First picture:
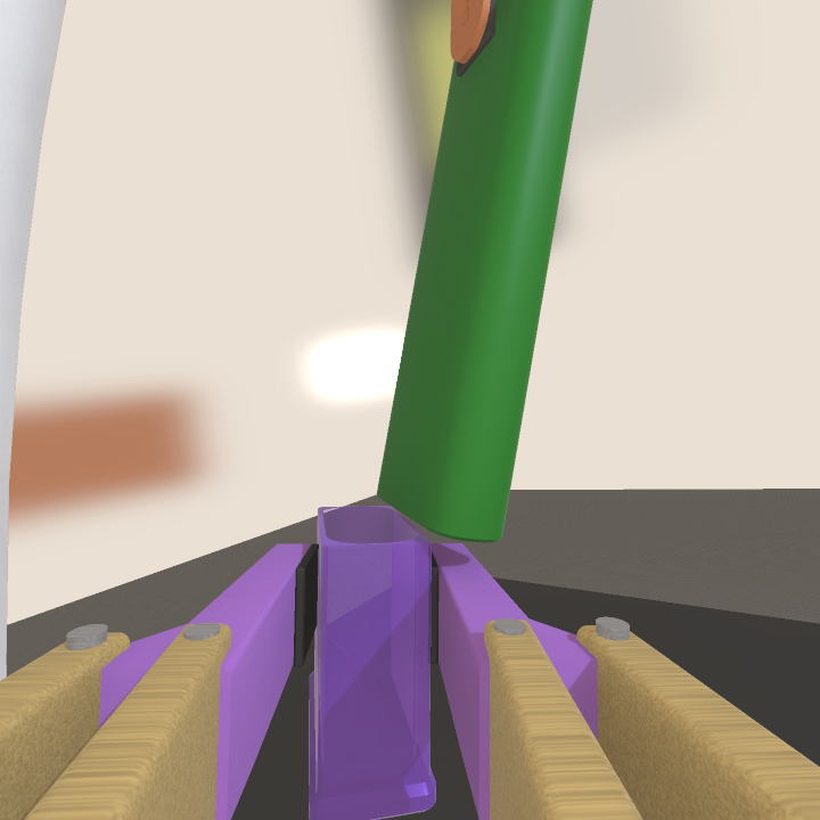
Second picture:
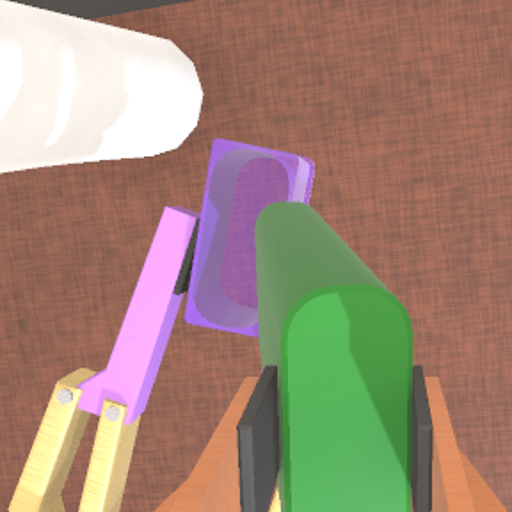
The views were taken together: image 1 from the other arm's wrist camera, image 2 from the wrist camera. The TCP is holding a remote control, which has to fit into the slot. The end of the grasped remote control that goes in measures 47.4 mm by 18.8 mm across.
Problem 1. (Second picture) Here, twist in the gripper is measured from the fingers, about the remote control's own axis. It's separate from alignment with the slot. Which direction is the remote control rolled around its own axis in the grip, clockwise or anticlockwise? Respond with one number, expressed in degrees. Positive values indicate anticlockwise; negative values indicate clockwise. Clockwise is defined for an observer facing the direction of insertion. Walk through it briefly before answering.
Across its leading end, its midline runs from (260, 286) to (319, 284)
Square in the fingers, that would run from (260, 286) to (319, 284)
So it's rolled about 0°
Answer: 0
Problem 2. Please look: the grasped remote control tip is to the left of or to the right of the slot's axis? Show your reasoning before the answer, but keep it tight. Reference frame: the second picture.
Leading end at (290, 285), slot at (240, 240)
Gap along the axis ≈ 2.8 mm
Pushed straight in, it lands at (290, 284)
Its miss has a component of 49.3 px to the right
Scale that way ≈ 3.48 px/mm
Offset = 49.3 / 3.48 = 14.2 mm
Answer: right
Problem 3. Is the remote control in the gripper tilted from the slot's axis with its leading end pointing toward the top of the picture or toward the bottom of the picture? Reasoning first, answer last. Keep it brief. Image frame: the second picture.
Leading end at (290, 285)
50 mm back along its center line: (303, 323)
If it were straight, that would be at (272, 305)
The difference has a component of 18.1 px toward the bottom of the picture
At about 4.28 px/mm, that's 18.1 / 4.28 = 4.2 mm
Its tail end leans asin(4.2 / 50) = 5° that way, so its leading end points toward the top of the picture
Answer: up
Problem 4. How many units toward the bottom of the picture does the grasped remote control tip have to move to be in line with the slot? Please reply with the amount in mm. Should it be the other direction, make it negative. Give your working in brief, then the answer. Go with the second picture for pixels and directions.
Leading end at (290, 285), slot at (240, 240)
Gap along the axis ≈ 2.8 mm
Pushed straight in, it lands at (290, 284)
Its miss has a component of 44.5 px toward the bottom of the picture
Scale that way ≈ 3.51 px/mm
Offset = 44.5 / 3.51 = 12.7 mm
Answer: -12.7
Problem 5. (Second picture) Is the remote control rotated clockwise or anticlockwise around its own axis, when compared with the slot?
anticlockwise
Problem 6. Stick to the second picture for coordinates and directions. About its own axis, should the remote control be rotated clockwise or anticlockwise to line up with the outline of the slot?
clockwise
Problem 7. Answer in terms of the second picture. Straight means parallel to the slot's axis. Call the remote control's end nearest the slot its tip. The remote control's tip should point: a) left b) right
b
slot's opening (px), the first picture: (364, 521)
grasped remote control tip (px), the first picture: (431, 515)
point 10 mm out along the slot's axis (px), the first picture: (365, 484)
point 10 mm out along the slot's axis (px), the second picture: (235, 241)
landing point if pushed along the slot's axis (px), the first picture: (431, 526)
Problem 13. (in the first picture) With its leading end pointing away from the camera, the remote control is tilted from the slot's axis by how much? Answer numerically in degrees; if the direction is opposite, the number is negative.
1
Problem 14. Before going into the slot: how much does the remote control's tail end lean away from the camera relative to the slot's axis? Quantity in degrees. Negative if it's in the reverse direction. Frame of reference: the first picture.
-1
